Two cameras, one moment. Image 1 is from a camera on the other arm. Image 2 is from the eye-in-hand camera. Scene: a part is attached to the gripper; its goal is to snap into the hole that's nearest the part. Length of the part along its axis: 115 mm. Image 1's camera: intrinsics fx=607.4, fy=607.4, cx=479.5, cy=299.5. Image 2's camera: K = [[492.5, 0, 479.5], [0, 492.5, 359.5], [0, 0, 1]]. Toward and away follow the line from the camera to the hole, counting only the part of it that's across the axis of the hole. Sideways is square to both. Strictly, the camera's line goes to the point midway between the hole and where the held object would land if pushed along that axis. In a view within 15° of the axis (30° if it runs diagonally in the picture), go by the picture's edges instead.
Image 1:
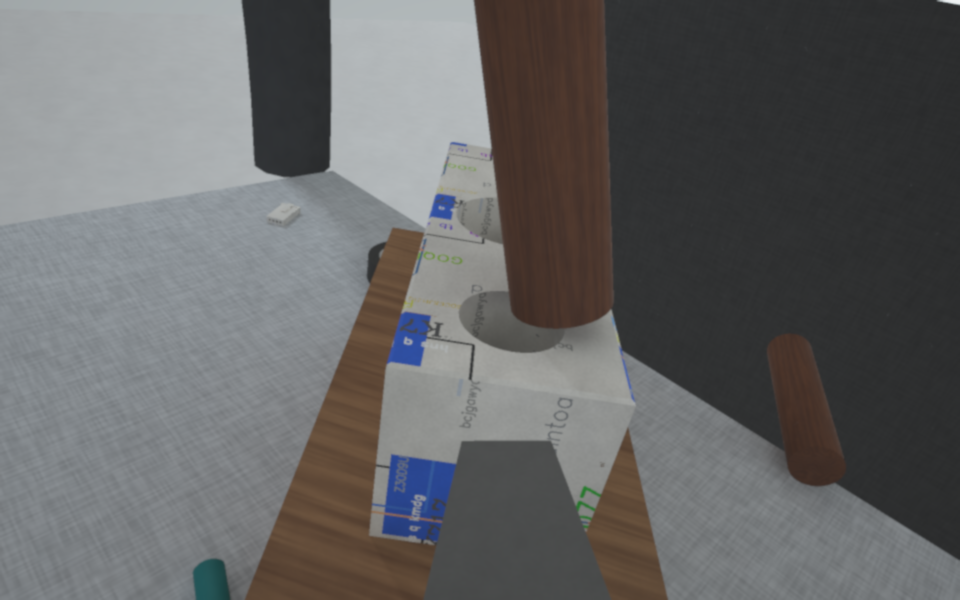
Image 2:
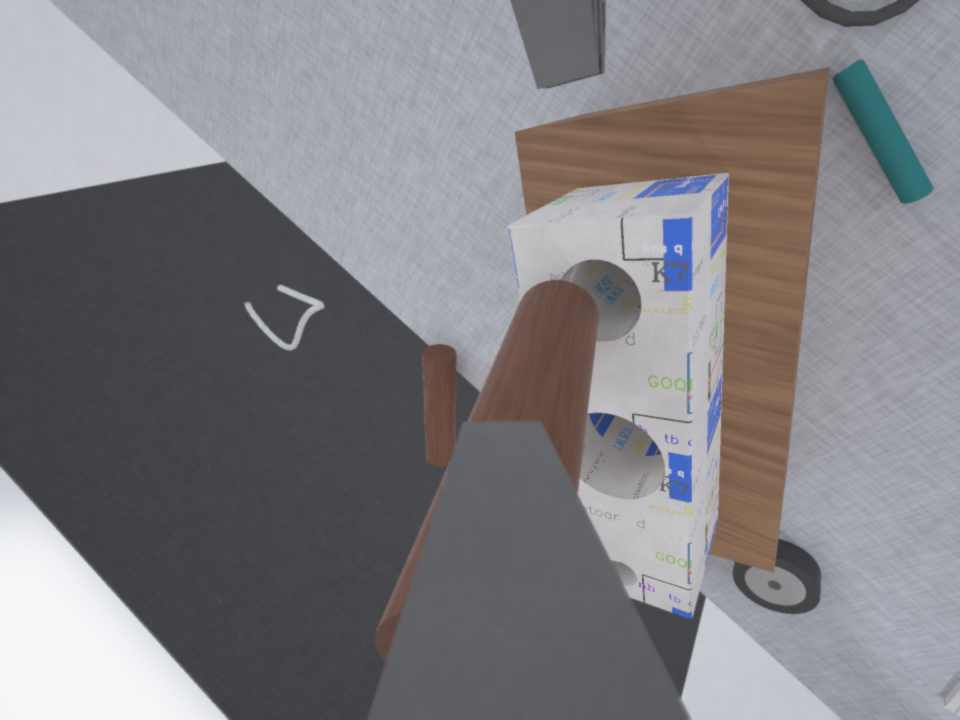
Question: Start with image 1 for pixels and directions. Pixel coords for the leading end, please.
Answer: (561, 302)
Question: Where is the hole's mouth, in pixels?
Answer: (511, 319)
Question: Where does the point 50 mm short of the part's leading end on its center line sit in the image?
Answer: (546, 113)
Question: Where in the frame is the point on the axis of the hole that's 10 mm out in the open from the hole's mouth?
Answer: (519, 288)
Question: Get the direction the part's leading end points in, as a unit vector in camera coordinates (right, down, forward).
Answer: [0.13, 0.88, 0.46]
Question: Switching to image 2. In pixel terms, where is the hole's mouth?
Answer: (597, 301)
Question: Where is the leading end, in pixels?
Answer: (557, 317)
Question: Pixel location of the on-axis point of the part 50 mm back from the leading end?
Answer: (533, 405)
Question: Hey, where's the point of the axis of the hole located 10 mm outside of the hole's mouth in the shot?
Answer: (586, 313)
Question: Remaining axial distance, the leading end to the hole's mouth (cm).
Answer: 0.5 cm
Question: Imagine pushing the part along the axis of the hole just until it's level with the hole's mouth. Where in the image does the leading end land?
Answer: (563, 311)
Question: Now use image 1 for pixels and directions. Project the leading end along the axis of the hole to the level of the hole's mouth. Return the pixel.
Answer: (556, 318)
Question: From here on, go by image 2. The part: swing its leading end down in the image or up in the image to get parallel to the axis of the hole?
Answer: down
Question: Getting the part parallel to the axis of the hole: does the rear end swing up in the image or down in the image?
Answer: up
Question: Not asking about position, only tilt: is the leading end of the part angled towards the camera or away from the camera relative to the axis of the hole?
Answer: away
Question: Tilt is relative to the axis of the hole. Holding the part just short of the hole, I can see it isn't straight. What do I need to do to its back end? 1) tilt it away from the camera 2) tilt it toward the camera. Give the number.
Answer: 1
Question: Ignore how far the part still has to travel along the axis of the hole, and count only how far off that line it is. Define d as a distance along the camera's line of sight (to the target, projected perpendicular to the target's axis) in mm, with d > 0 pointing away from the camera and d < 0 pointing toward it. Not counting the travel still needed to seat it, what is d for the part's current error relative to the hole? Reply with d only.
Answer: 12
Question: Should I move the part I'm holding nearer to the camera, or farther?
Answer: I should move it nearer.
